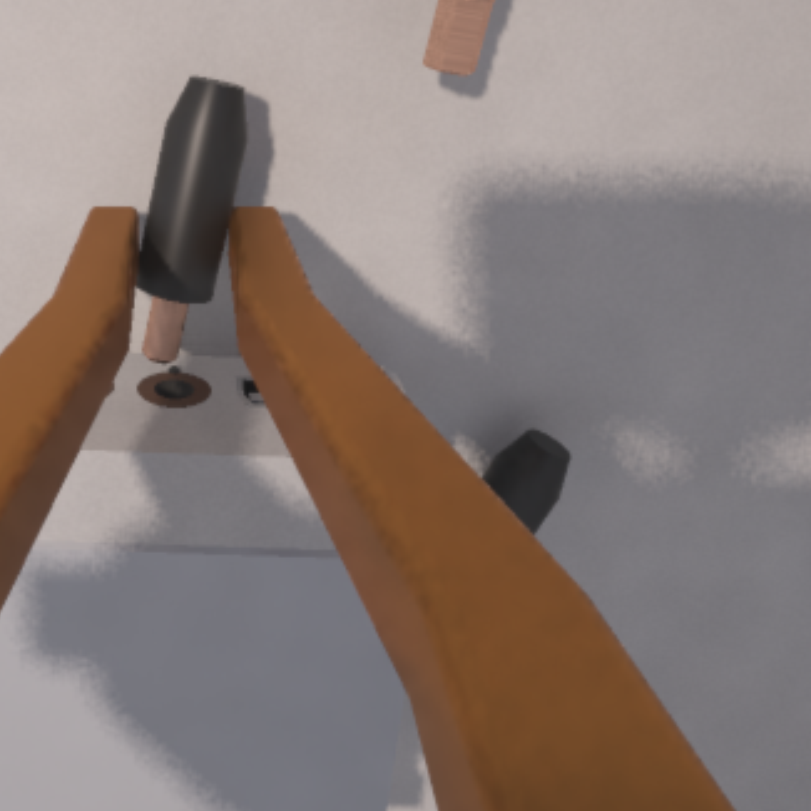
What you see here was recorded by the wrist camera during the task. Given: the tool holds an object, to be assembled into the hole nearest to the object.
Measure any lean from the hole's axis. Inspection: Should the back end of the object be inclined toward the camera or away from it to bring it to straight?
The back end should be inclined 6° toward the camera.

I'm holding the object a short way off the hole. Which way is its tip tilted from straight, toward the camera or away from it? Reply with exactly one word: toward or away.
toward

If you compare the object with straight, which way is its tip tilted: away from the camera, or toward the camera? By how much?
Toward the camera, 6 degrees

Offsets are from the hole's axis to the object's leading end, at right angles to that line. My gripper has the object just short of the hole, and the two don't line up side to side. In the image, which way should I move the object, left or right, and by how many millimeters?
Right, 2.5 mm

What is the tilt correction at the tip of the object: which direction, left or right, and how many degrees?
Right, 9°
